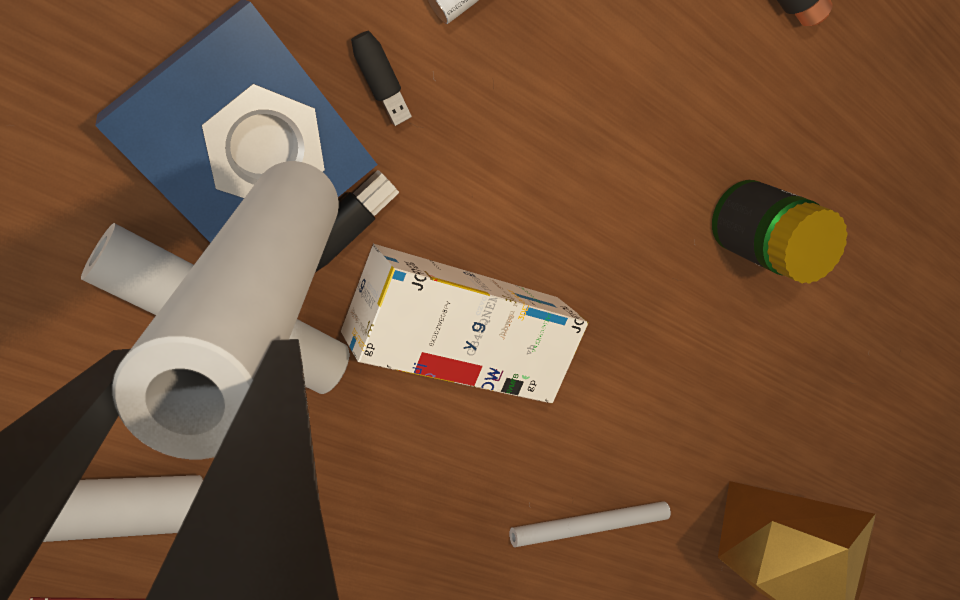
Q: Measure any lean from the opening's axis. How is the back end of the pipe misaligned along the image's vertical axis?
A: Tilted down

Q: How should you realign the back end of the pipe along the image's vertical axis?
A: Tilt it up

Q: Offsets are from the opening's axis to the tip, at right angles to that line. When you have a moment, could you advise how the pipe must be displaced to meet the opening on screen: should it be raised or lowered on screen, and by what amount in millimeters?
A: Lowered, 1 mm

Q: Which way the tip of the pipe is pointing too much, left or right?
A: It points too much to the right.

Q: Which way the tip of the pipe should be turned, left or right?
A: It should be turned to the left.

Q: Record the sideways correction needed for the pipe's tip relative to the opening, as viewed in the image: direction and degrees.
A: Left, 20°

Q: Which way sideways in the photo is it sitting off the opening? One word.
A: left

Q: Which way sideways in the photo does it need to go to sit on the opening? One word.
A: right
